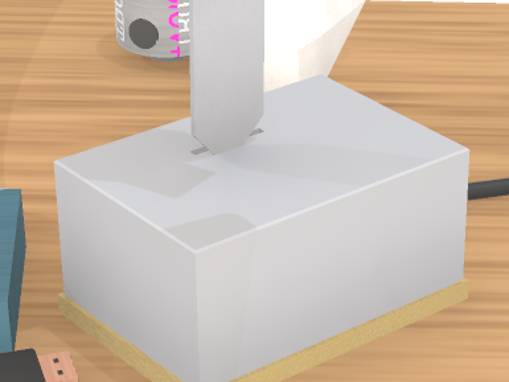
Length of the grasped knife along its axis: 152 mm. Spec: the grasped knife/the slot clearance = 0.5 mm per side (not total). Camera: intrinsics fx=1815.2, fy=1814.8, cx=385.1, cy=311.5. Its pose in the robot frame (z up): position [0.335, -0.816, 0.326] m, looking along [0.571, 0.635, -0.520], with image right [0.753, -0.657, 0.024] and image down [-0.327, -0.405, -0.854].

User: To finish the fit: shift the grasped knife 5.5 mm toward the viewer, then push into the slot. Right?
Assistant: No. That move goes the wrong way. Move the grasped knife 5.5 mm away from the viewer. Then guide it straight in.
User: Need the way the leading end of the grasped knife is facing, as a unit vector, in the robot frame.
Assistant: [0.00, 0.03, -1.00]
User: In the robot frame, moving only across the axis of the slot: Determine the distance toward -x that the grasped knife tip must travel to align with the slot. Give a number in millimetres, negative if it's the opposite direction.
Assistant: -3.2
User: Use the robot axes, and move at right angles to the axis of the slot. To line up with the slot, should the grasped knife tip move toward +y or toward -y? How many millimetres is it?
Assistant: +y, 4.5 mm
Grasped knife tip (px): (227, 149)
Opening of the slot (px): (227, 141)
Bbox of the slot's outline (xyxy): [189, 128, 264, 155]
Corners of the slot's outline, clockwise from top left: (189, 151), (258, 128), (264, 131), (195, 155)
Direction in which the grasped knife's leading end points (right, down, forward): [-0.04, 0.84, 0.54]
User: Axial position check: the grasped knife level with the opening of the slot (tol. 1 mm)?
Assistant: Yes
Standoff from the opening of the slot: 0.2 mm
